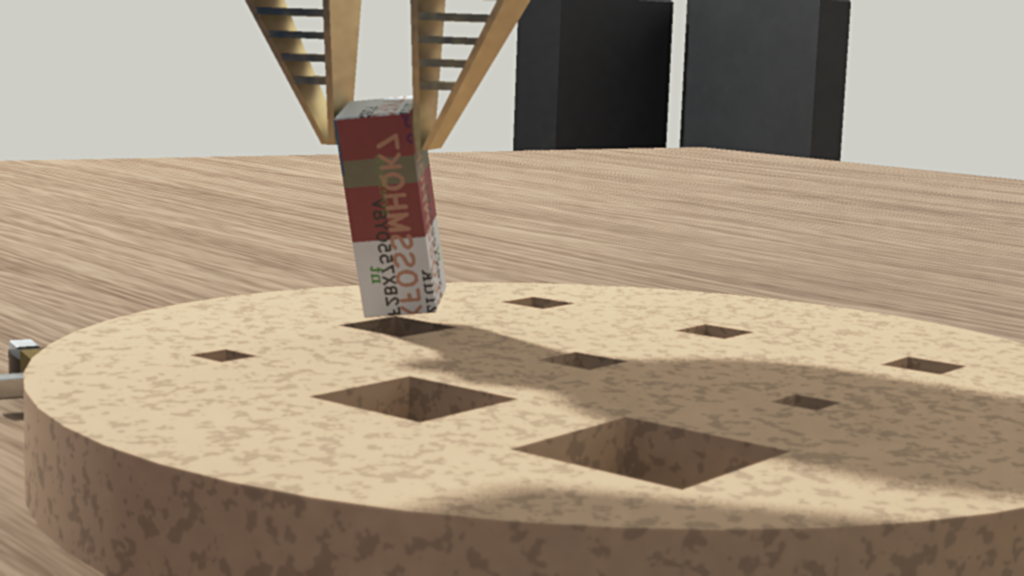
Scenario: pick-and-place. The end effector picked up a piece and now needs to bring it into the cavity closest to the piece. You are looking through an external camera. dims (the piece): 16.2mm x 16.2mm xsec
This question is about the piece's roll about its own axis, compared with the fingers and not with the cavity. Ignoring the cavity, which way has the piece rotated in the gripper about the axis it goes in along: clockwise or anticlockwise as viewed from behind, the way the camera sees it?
anticlockwise
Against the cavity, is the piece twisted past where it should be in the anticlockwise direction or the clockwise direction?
anticlockwise
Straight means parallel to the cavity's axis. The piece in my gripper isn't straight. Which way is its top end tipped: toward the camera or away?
Toward the camera.
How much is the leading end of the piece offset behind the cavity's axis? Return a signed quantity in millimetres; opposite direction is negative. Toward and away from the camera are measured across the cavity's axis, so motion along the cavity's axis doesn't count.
2
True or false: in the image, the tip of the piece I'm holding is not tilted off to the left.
True
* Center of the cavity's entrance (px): (398, 326)
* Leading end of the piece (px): (406, 303)
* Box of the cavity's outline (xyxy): [337, 315, 458, 337]
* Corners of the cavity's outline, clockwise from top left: (337, 325), (395, 315), (458, 327), (400, 337)
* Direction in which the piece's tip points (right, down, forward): [0.11, 0.94, 0.32]
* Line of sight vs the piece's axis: 71.0°
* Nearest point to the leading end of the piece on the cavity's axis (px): (398, 304)
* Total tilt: 13.5°
